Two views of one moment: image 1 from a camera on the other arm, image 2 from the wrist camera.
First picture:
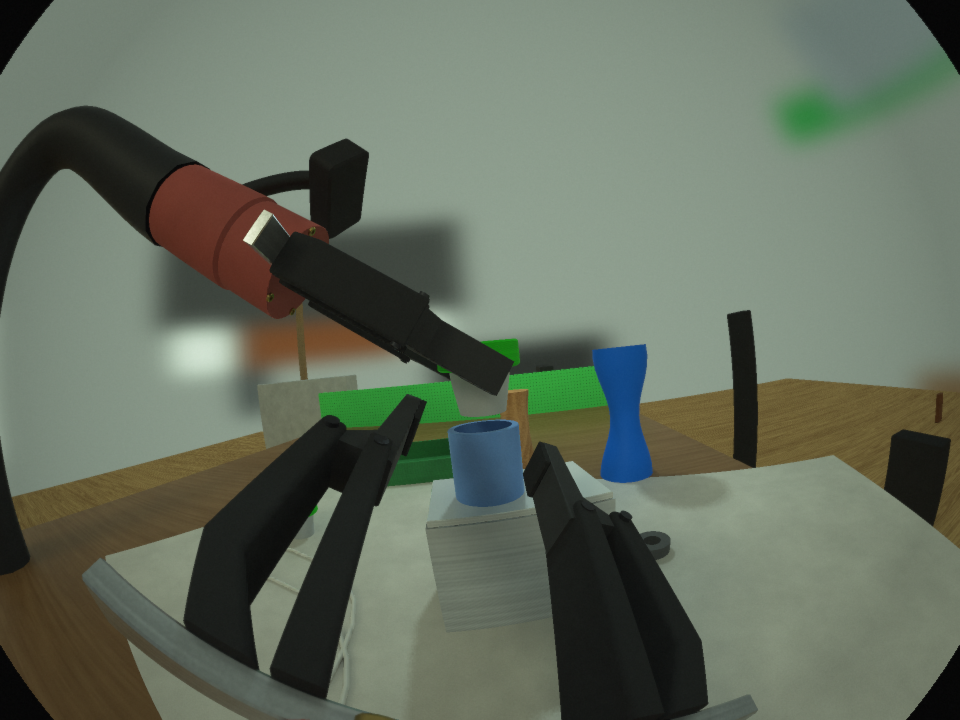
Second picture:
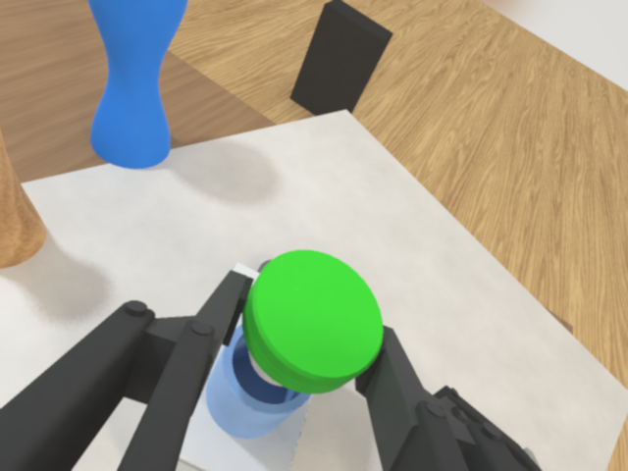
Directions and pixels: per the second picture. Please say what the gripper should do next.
Swing the grasped plug's top 3° to the left, pivoting on its leading end. Shift the grasped plug 1 mm to the left and 1 mm toward the bottom of the picture. Then slide it straight in.
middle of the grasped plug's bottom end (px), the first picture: (483, 411)
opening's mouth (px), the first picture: (482, 426)
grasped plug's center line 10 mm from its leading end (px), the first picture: (481, 393)
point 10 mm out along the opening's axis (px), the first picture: (481, 408)
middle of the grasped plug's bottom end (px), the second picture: (281, 351)
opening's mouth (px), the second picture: (272, 361)
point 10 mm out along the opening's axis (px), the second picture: (280, 351)
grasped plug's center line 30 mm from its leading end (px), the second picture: (313, 317)
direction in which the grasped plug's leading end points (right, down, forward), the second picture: [-0.39, 0.58, 0.72]
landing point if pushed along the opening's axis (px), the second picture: (275, 359)
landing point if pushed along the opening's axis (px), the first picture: (484, 426)

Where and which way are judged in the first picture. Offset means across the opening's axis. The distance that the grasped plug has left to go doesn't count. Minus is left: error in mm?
1 mm
